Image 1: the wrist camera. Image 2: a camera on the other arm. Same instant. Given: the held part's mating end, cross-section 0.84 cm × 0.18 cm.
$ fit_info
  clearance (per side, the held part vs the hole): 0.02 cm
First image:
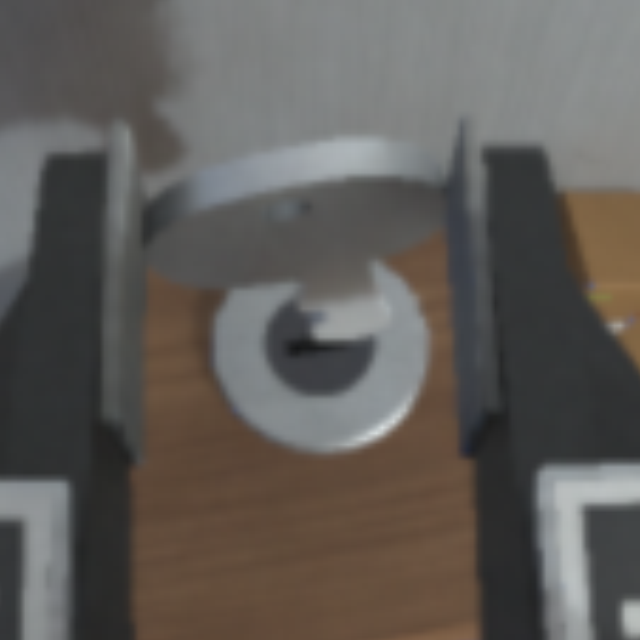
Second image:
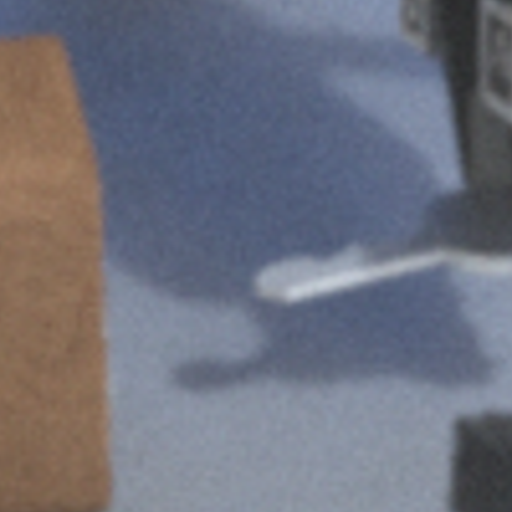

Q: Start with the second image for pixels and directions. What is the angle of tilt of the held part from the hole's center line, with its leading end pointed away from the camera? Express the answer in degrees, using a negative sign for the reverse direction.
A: -5.8
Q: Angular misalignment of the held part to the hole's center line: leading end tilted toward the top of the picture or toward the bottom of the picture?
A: Down
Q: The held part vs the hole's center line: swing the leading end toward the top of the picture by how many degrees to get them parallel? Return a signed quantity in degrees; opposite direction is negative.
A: 8.5
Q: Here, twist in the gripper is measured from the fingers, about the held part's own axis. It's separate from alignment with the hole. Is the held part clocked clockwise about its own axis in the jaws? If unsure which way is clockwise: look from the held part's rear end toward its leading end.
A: No
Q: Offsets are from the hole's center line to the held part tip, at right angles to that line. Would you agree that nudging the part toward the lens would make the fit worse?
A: Yes
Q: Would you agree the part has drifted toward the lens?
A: Yes
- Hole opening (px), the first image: (319, 343)
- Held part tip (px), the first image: (353, 330)
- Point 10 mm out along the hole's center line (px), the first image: (320, 318)
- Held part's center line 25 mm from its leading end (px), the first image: (323, 272)
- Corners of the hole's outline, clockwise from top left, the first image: (284, 341), (351, 328), (355, 345), (287, 357)
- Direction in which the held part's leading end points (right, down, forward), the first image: [0.09, 0.29, 0.95]
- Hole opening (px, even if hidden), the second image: (100, 331)
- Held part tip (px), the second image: (257, 286)
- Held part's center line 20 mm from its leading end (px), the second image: (379, 256)
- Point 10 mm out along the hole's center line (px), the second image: (164, 326)
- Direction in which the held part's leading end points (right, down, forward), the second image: [-0.96, 0.22, -0.15]
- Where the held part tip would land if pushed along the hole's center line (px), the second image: (100, 300)
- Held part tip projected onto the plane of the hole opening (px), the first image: (347, 391)
